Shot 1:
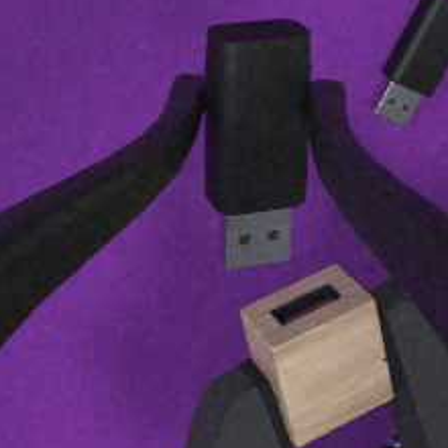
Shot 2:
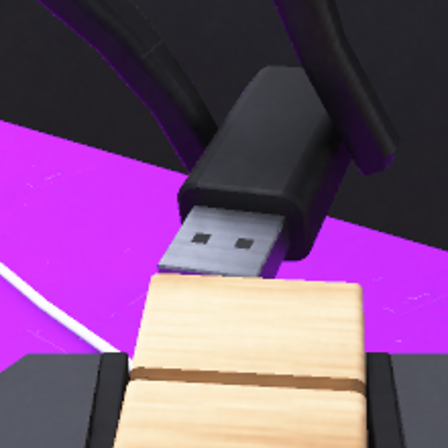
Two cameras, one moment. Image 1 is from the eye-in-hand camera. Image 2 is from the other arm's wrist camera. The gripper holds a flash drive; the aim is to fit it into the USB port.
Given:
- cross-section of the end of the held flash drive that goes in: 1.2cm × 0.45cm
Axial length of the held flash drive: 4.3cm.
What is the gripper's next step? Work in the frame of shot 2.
Swing the flash drive's rear end 14° left, pivoting on its leading end. Turn it 6° counterclockwise, as seen from its rear end. Shift the flash drive 0.56 cm right and 0.48 cm towards the camera. Then push it straight in.

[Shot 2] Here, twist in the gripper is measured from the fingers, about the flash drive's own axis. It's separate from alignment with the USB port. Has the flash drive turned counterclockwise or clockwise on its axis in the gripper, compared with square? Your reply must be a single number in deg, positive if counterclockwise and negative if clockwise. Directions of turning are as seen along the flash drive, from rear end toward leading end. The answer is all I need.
24
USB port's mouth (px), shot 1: [306, 304]
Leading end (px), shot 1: [253, 259]
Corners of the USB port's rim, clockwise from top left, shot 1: [269, 311], [328, 283], [342, 296], [282, 326]
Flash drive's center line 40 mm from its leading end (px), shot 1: [258, 46]
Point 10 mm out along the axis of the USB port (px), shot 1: [295, 259]
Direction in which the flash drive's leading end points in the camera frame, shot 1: [0.01, 0.96, 0.29]
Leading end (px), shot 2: [207, 287]
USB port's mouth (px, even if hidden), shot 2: [256, 327]
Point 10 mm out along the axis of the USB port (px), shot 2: [262, 262]
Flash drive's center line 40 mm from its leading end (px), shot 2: [305, 108]
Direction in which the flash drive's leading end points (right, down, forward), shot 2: [-0.32, 0.46, -0.83]
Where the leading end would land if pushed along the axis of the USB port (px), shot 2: [197, 354]
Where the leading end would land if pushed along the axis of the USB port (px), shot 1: [265, 306]
